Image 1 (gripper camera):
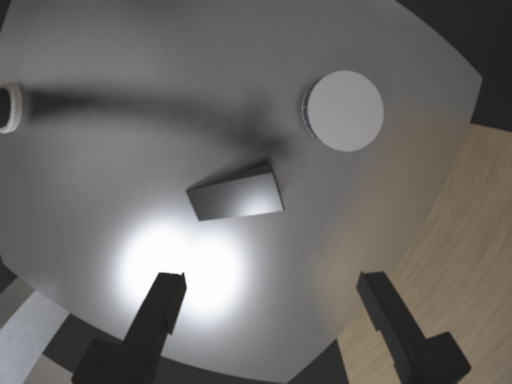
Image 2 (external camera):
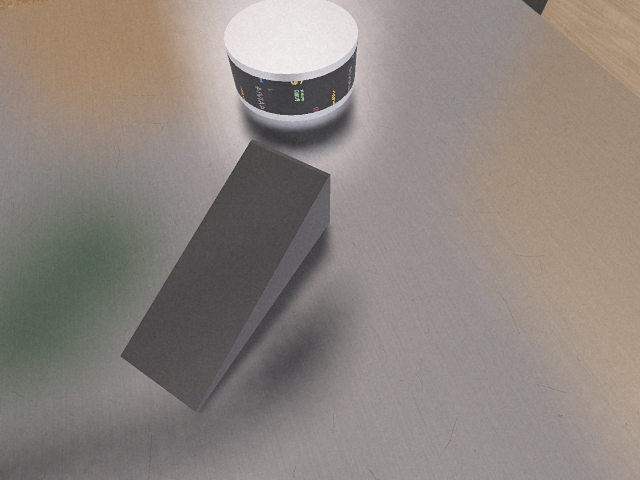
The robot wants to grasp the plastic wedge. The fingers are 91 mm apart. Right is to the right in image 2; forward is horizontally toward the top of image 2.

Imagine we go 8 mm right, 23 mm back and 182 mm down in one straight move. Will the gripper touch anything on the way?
Yes
